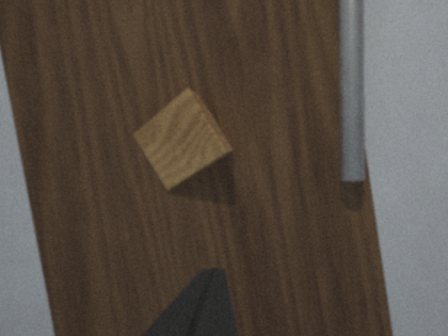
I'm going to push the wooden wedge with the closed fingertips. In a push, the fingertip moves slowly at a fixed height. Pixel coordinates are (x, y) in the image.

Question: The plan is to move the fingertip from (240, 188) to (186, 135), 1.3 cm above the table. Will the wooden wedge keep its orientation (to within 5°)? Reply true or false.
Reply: true
